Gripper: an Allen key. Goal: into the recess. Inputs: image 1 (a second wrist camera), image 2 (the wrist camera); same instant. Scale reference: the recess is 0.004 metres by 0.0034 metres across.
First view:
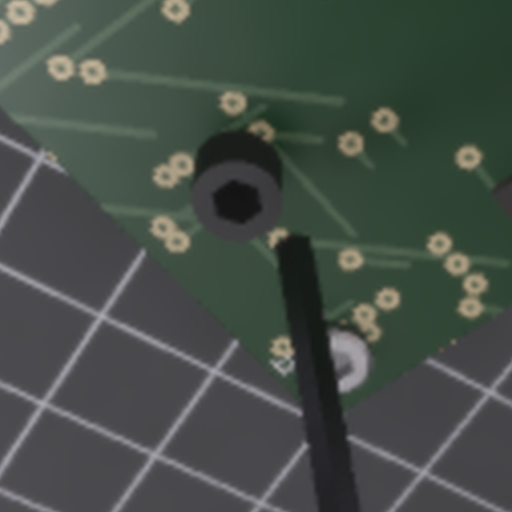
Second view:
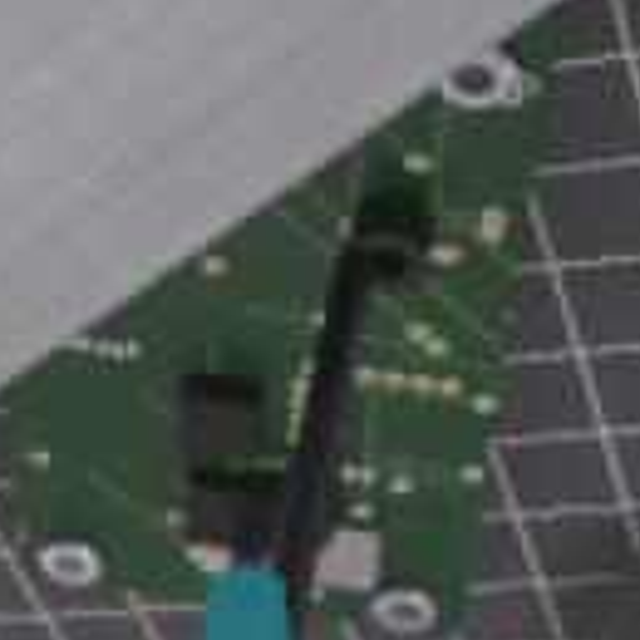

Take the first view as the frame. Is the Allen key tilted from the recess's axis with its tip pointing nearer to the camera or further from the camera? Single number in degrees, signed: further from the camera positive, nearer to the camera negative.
-7
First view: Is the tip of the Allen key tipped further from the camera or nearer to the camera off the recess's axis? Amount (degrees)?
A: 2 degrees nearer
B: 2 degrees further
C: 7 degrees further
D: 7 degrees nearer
D
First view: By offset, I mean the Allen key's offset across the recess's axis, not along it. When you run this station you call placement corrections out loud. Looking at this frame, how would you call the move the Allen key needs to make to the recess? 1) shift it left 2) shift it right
1
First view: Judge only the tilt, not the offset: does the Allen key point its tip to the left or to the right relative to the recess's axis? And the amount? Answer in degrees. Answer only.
Left, 6 degrees
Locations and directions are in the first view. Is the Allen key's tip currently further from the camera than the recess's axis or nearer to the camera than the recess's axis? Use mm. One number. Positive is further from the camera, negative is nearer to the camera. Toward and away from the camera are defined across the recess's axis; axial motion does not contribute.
1
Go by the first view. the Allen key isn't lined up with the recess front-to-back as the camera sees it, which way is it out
back, away from the camera
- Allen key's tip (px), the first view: (294, 247)
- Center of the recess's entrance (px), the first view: (237, 202)
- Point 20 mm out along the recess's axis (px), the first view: (232, 357)
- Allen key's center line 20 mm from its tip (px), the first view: (326, 435)
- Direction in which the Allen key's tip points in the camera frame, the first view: [-0.19, -0.77, 0.61]
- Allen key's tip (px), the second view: (355, 258)
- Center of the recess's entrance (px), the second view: (386, 264)
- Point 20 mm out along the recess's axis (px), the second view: (354, 457)
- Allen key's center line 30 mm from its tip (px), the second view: (302, 521)
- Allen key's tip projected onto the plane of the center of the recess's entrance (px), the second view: (361, 226)
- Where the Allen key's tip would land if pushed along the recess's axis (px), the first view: (293, 221)
